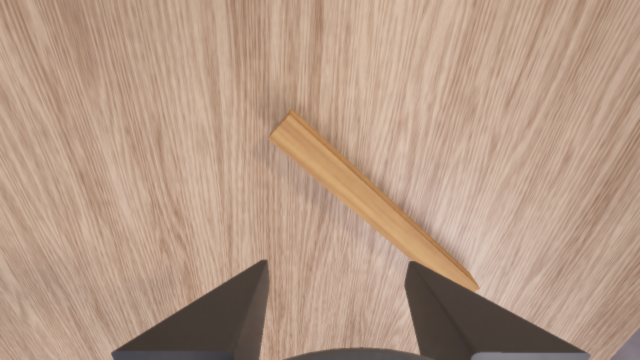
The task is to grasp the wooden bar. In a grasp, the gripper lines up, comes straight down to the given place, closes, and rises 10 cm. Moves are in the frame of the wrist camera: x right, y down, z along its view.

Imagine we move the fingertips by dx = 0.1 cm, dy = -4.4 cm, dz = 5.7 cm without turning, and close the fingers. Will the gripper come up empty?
Yes

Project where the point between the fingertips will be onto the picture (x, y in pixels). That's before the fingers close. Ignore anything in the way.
(333, 174)

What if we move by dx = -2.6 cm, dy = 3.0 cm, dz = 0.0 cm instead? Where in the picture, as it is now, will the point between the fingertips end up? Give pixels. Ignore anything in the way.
(278, 339)

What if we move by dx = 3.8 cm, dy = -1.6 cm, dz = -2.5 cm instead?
(454, 249)

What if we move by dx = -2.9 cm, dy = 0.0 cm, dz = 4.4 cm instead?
(284, 247)

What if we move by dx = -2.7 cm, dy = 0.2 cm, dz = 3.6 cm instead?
(286, 255)

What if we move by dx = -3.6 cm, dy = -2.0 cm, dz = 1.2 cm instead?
(261, 222)

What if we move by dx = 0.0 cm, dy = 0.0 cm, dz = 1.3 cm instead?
(336, 263)

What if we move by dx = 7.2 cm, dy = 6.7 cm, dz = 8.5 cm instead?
(427, 322)

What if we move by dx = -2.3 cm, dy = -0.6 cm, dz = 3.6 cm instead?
(293, 239)
